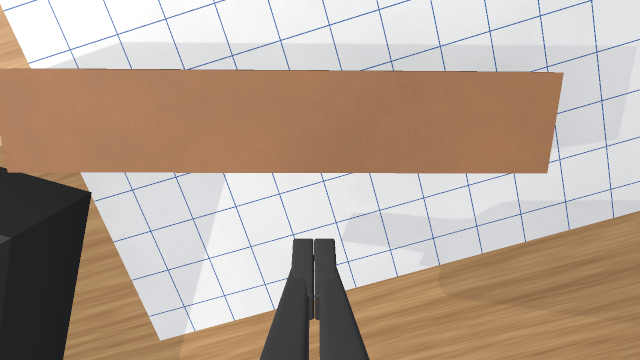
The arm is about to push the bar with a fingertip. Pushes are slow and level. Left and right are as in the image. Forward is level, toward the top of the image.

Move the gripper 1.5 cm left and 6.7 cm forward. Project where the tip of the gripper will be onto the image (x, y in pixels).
[273, 88]

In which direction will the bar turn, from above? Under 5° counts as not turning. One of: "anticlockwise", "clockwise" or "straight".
straight
